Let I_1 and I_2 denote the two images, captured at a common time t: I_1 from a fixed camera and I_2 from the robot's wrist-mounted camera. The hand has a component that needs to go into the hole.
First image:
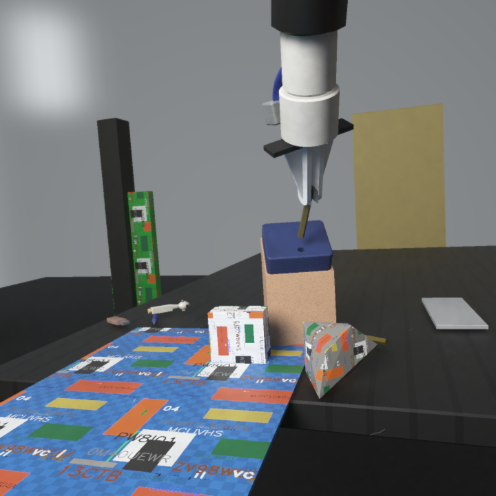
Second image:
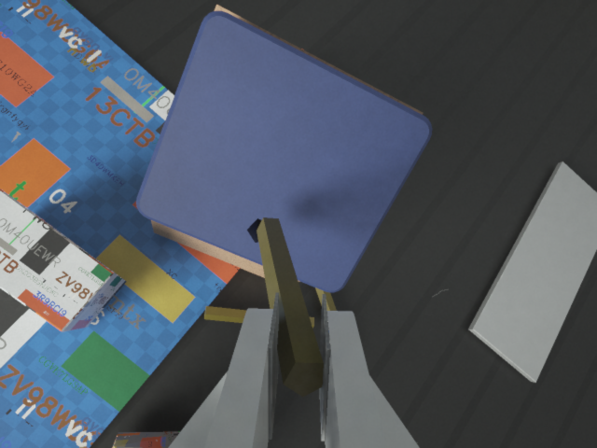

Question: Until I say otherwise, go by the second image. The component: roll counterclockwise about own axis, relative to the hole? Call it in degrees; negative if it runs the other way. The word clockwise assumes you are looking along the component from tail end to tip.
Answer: 18

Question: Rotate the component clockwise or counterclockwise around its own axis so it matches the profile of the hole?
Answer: clockwise

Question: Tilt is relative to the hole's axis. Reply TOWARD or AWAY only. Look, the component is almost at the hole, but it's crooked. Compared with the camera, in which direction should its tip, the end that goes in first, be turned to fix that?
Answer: AWAY

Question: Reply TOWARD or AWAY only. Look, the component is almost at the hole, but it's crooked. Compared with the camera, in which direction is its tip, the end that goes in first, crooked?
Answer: TOWARD

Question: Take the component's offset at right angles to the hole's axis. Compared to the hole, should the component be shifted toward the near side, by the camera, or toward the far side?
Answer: Toward the far side, 7 mm.

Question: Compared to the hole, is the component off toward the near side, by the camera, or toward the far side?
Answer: Toward the near side, 7 mm.
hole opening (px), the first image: [301, 249]
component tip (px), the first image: [300, 236]
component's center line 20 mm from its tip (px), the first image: [303, 222]
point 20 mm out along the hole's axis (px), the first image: [301, 236]
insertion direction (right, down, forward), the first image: [0.03, 0.77, 0.64]
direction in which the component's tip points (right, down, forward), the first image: [-0.09, 0.78, 0.62]
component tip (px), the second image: [269, 227]
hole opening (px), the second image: [260, 231]
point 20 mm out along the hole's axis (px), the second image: [257, 255]
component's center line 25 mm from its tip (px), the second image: [279, 266]
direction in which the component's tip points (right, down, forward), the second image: [-0.16, -0.38, 0.91]
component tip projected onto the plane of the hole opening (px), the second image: [270, 212]
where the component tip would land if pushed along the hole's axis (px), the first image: [300, 245]
